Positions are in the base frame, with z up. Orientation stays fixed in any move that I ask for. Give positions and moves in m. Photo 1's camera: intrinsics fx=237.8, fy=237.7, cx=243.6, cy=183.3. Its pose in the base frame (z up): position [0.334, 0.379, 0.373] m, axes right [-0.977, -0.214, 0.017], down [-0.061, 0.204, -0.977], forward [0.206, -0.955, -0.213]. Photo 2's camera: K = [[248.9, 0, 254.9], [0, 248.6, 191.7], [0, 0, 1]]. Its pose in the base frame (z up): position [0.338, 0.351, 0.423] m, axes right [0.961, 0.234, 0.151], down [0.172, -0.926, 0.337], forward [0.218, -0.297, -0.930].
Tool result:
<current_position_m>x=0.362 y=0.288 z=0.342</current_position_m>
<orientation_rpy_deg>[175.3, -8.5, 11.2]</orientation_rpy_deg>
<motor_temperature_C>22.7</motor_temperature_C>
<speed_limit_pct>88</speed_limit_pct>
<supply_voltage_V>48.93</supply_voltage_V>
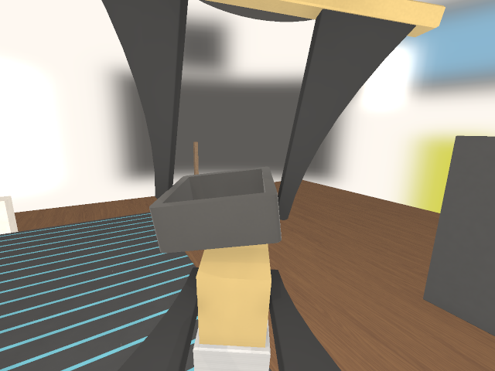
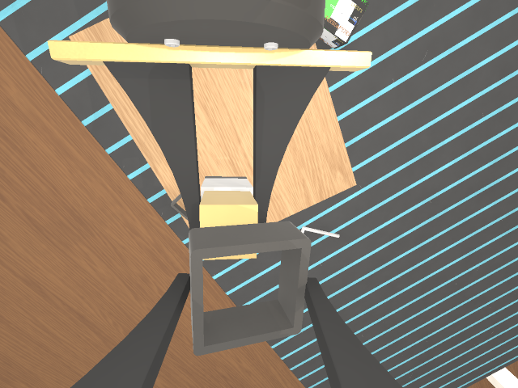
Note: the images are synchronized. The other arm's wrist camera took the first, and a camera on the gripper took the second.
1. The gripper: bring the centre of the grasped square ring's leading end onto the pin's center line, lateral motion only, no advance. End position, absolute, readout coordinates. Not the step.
x=0.354 y=0.302 z=0.340
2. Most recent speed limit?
88%
